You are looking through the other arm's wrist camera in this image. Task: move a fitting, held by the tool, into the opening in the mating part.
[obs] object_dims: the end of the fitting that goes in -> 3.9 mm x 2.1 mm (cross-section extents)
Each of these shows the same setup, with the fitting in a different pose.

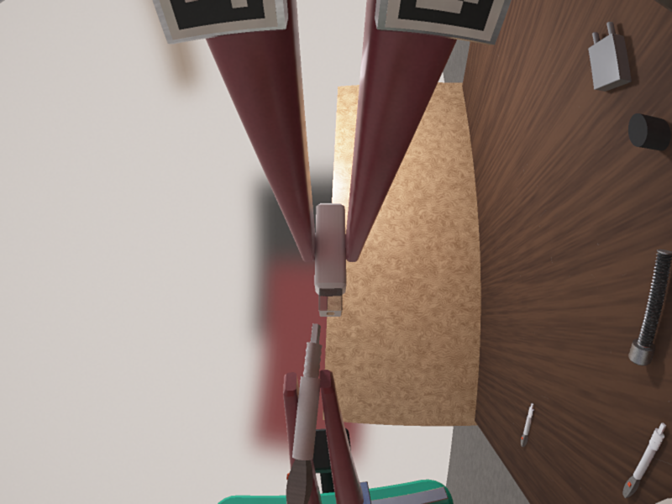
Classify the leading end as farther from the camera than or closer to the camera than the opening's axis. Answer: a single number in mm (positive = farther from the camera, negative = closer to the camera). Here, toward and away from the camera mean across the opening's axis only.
-1.0
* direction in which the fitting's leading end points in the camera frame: [0.09, -0.92, 0.37]

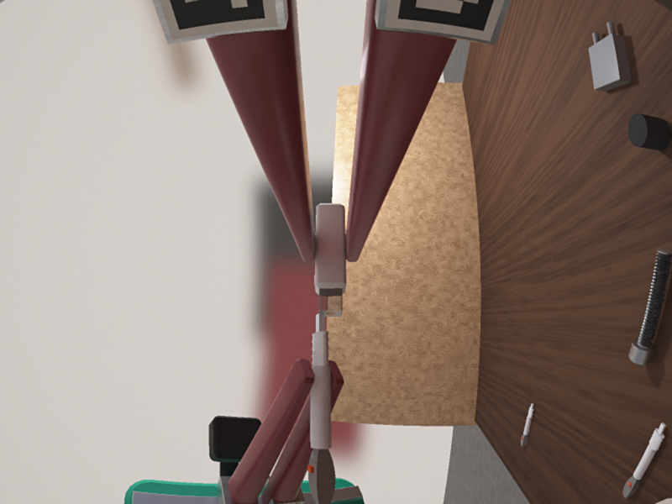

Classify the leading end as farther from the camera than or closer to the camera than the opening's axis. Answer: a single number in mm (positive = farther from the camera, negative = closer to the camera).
0.2
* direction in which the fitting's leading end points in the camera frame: [-0.01, -0.92, 0.39]

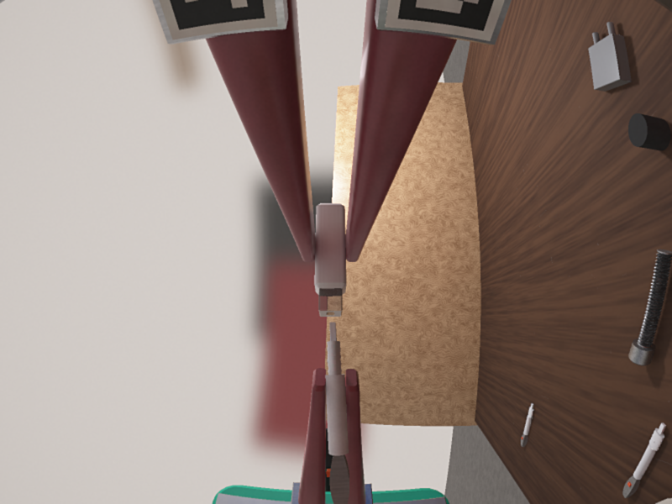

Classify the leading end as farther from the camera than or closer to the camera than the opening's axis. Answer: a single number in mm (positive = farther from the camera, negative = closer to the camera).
1.4
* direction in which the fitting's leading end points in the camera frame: [-0.04, -0.94, 0.34]

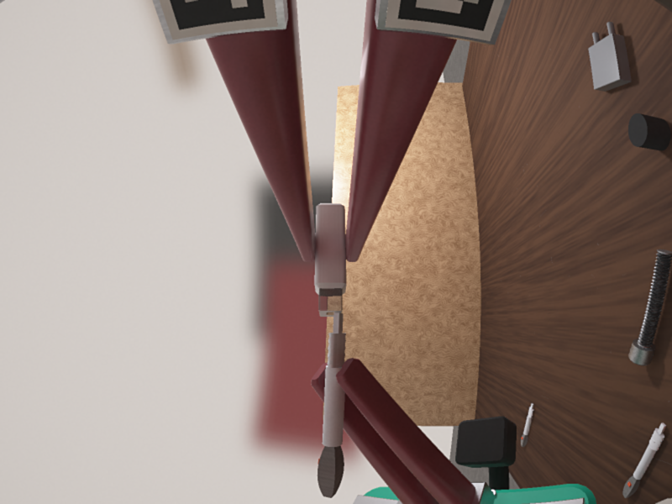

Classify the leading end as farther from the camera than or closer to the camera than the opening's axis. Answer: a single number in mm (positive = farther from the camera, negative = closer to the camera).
-3.1
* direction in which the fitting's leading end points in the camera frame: [0.05, -0.98, 0.22]
